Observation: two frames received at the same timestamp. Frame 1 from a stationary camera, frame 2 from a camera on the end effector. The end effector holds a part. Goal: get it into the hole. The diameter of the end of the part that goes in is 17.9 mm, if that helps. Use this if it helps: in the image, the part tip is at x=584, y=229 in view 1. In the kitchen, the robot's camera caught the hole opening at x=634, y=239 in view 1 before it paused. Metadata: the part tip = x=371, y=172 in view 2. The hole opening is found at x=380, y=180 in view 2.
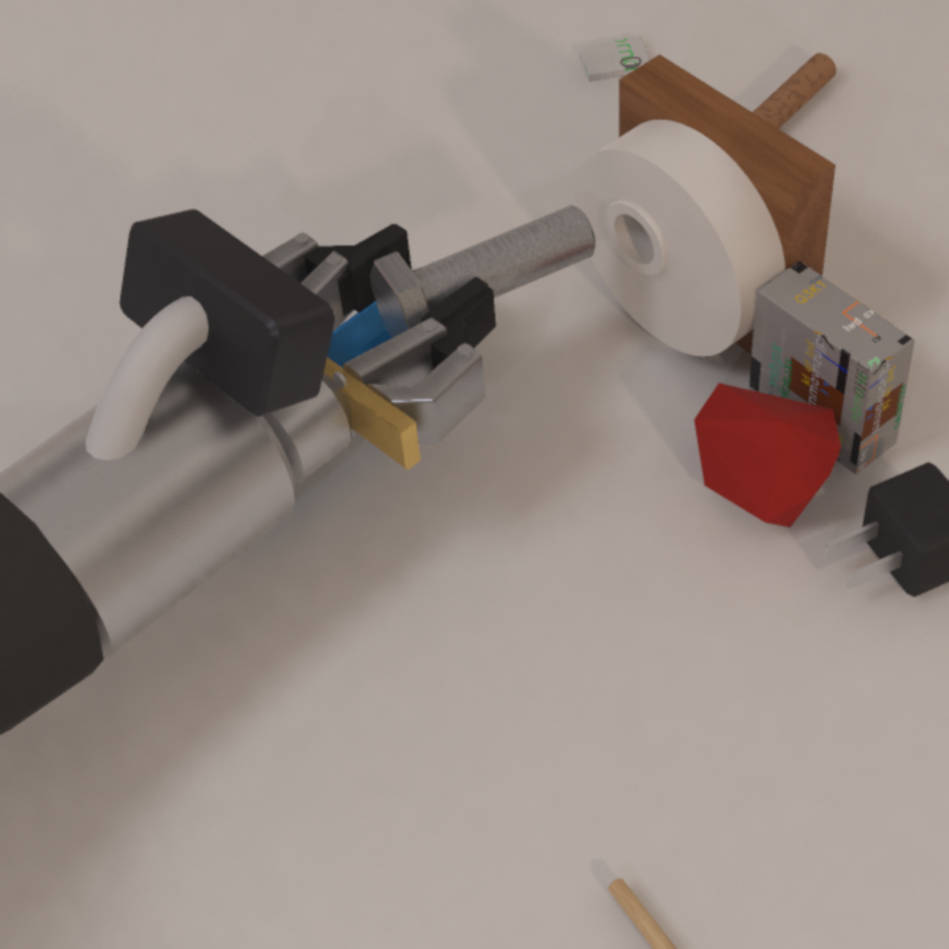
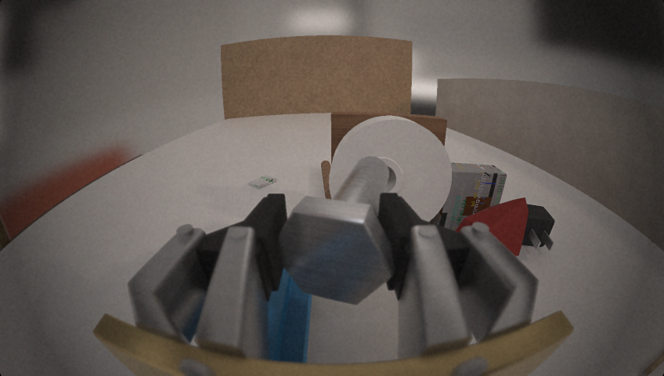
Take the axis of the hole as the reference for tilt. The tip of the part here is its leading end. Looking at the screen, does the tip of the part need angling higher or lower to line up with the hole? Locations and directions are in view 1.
Higher

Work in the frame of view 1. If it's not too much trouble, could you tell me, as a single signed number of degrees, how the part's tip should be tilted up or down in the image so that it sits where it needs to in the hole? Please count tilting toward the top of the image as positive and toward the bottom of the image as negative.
+10°
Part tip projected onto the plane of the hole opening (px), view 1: x=619, y=206
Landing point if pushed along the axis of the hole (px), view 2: x=369, y=163
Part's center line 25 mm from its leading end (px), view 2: x=362, y=193
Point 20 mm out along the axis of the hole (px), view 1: x=589, y=269

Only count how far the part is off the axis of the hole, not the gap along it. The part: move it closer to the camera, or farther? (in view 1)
Farther

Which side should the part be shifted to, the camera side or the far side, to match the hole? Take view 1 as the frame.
The far side, 4 mm.
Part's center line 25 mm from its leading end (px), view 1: x=515, y=258
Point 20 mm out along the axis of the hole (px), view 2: x=385, y=194
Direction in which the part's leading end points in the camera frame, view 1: [0.89, -0.40, 0.24]

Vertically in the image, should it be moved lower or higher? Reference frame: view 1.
Lower

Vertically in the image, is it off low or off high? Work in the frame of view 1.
High

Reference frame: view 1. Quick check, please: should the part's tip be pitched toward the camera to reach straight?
No

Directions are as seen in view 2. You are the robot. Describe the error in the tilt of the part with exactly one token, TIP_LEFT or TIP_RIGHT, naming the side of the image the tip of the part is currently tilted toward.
TIP_RIGHT

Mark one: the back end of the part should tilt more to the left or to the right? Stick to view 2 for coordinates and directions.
right
